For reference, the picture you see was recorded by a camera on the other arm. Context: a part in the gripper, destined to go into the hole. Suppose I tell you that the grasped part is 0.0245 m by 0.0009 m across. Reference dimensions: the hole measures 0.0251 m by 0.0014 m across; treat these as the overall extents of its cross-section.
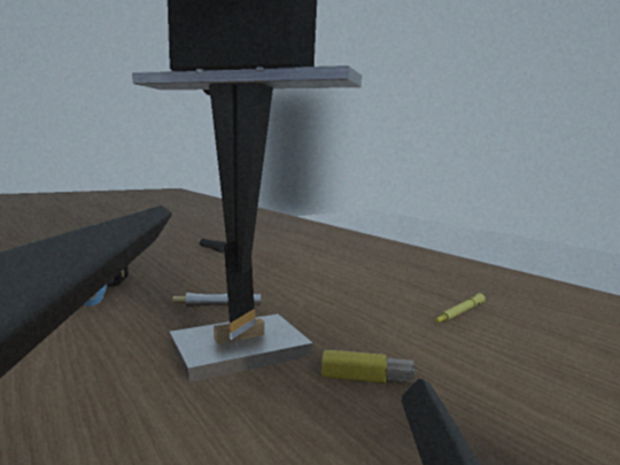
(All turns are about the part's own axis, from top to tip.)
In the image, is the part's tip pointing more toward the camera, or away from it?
Away

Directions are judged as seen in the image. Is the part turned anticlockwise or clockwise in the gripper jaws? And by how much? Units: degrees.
Clockwise, 6°
